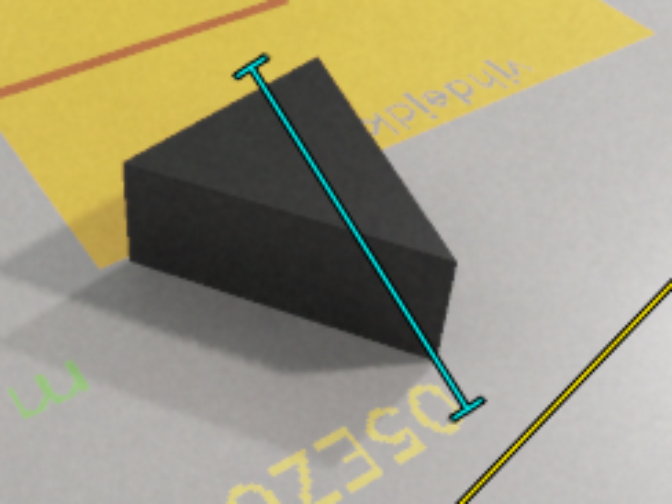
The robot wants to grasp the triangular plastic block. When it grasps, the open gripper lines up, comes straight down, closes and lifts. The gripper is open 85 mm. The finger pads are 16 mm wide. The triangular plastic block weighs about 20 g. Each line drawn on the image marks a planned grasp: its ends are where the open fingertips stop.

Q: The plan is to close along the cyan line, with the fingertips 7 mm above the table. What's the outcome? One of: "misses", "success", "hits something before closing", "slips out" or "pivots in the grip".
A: success
